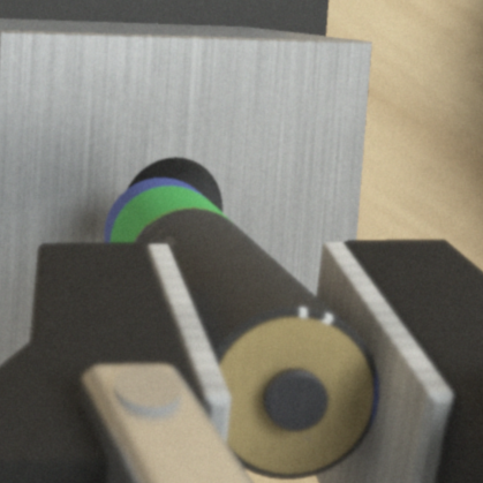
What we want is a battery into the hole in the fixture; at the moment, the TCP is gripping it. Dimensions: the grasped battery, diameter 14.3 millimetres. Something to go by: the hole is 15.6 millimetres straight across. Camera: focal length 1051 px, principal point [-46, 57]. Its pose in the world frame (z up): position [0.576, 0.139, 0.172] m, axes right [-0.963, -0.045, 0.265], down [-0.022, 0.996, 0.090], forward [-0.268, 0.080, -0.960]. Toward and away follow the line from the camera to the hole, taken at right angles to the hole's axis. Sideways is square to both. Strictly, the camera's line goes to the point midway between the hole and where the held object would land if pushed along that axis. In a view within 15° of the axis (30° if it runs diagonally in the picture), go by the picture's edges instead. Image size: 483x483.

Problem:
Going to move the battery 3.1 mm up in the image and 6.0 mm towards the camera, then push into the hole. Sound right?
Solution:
Not yet. That move goes the wrong way. Tilt the battery's back end 7° up in the image and 13° away from the camera, pivoting on its tip. Shift the battery 3.1 mm up in the image and 6.0 mm away from the camera. Then guide it straight in.
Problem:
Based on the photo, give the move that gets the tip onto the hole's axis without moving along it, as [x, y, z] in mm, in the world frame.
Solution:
[-6.8, -0.1, 0.0]
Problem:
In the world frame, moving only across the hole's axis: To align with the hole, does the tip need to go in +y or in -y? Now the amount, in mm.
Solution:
-y, 0.1 mm
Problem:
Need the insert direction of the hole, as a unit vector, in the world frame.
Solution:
[0.00, 0.00, -1.00]
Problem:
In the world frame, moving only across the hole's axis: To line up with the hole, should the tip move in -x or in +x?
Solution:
-x
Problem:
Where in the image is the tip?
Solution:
[159, 232]
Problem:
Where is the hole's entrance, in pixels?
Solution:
[172, 212]
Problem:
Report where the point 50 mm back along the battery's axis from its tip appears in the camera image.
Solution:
[292, 396]
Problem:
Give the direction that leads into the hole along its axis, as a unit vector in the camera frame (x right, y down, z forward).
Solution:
[-0.27, -0.09, 0.96]
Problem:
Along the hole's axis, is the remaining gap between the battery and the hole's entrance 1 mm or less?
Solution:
No
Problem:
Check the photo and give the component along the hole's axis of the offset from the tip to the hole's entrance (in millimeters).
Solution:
9.9 mm
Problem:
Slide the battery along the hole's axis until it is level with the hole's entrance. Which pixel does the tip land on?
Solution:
[126, 214]
